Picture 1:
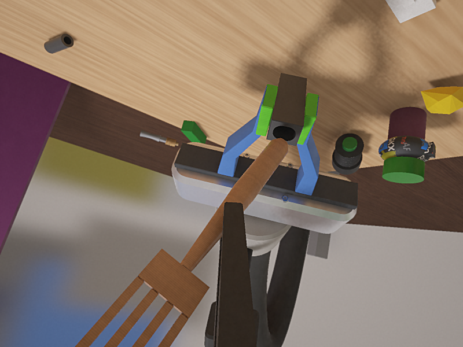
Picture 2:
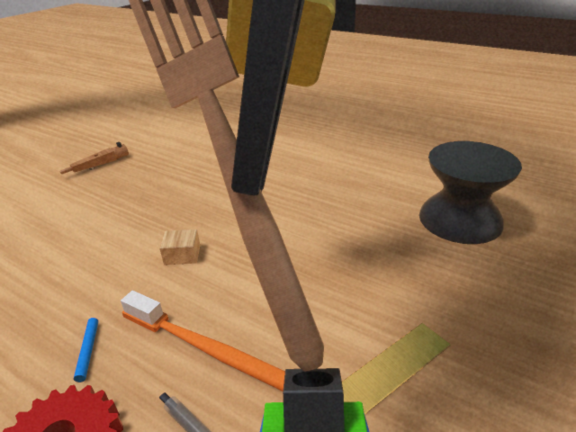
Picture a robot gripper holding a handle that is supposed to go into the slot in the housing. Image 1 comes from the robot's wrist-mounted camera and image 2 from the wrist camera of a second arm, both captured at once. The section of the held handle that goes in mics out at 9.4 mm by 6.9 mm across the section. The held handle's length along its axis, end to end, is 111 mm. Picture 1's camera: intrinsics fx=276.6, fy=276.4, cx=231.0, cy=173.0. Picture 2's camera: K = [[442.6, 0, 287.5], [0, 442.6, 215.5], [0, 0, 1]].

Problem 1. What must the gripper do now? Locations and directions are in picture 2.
Tilt the handle's rear end 19.1° to the right, pivoting on its leading end. Roll it 14.5° anticlockwise, as seen from its rear end. Move the handle 2 mm further from the camera. Then slide it straight in.
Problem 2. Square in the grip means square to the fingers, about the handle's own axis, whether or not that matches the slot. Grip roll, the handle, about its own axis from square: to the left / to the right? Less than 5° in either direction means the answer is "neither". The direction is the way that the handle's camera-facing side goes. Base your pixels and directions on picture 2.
Left
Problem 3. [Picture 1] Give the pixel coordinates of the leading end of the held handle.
[282, 142]
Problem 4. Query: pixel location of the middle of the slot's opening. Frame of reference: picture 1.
[284, 133]
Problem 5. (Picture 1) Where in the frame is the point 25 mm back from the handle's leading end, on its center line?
[257, 175]
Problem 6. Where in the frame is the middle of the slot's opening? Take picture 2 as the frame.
[312, 378]
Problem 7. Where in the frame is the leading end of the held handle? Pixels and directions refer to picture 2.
[312, 365]
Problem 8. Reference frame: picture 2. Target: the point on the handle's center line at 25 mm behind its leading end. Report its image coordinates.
[276, 275]
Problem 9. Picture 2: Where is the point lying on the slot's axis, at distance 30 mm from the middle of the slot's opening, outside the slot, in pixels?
[309, 265]
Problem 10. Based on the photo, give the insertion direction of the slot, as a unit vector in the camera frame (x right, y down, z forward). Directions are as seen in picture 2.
[0.03, 0.99, 0.12]
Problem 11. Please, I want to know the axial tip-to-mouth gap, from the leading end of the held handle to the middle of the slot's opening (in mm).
4
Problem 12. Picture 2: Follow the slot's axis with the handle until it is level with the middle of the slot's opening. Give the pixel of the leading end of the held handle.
[313, 382]
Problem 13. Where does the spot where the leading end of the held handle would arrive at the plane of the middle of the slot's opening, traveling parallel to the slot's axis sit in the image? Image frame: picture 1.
[283, 136]
